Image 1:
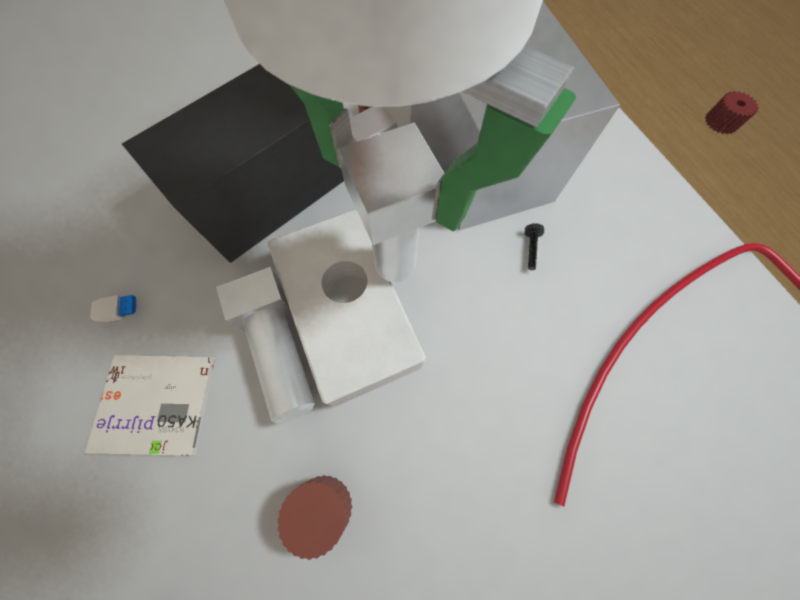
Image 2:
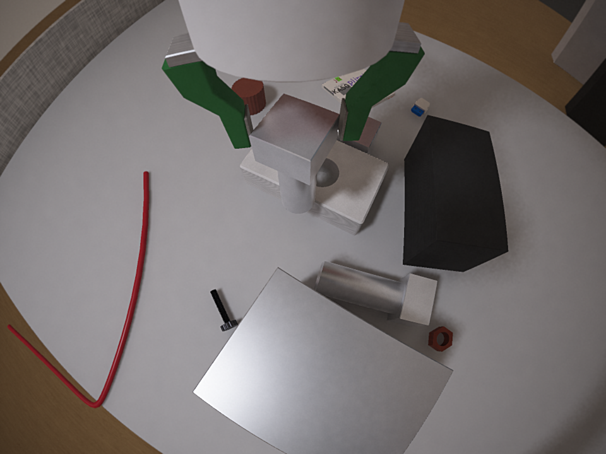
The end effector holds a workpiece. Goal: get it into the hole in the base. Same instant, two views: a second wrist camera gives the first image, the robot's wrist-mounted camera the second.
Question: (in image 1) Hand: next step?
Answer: Move the workpiece 34.6 mm left and 3.1 mm toward the camera. Then guide it straight in.
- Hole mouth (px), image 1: x=344, y=281
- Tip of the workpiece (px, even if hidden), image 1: x=395, y=264
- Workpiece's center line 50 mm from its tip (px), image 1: x=394, y=222
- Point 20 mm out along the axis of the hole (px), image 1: x=339, y=268
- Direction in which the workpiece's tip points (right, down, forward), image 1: [0.00, 0.35, 0.94]
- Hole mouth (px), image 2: x=321, y=171
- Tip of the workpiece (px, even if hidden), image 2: x=298, y=199
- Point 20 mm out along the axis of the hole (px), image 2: x=323, y=158
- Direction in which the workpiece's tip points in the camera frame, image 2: [0.00, 0.35, 0.94]
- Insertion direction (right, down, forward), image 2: [0.00, 0.35, 0.94]
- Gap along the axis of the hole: 4.5 mm
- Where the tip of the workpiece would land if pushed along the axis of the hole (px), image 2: x=298, y=201
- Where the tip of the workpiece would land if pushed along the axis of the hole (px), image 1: x=395, y=267

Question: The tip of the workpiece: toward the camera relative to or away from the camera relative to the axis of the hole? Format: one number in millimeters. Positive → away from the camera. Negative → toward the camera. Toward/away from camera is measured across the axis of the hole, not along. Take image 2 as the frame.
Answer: -29.6
